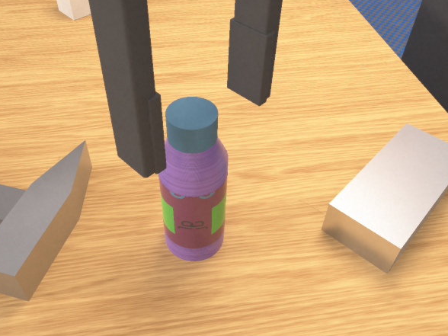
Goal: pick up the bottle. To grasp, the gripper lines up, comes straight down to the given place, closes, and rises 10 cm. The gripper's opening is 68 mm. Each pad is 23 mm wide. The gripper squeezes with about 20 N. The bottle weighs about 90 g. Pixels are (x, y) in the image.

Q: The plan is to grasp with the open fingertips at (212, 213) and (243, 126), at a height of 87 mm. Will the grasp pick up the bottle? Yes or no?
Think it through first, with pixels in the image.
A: Way in: clear.
The fingers overlap it by 23 mm from their tips.
They only catch its edge, so the first finger pushes it aside.
Answer: No
